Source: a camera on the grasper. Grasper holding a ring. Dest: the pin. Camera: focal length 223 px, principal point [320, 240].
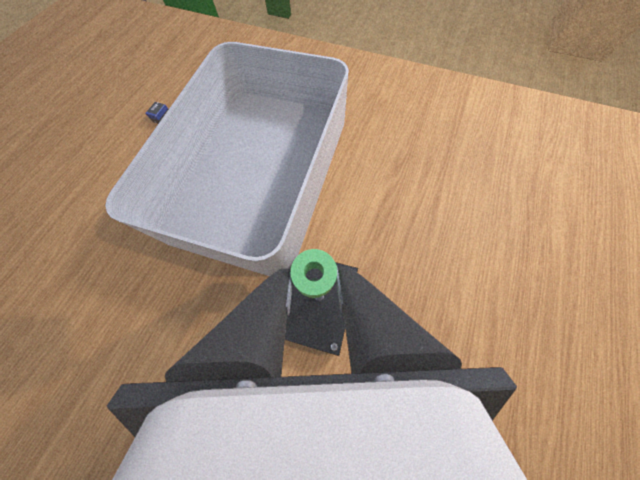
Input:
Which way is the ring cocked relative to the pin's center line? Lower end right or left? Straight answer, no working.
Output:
left
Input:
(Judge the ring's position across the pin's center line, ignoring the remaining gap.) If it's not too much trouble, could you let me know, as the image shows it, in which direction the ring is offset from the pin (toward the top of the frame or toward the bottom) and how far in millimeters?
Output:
Toward the top of the frame, 3.6 mm
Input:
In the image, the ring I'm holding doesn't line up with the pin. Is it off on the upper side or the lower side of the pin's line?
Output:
upper
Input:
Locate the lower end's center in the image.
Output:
[314, 277]
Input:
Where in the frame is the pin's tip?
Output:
[315, 284]
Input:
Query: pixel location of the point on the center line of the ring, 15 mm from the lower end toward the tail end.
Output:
[314, 272]
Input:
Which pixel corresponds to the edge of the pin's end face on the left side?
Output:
[308, 284]
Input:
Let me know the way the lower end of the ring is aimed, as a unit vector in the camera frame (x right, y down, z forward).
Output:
[-0.01, 0.32, 0.95]
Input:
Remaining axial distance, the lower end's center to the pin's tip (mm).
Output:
Unclear from nearly end-on: roughly 0 to 7 mm. A look from the side would settle it.
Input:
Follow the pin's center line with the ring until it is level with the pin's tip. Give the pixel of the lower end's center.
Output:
[314, 278]
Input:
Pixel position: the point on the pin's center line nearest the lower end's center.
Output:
[314, 283]
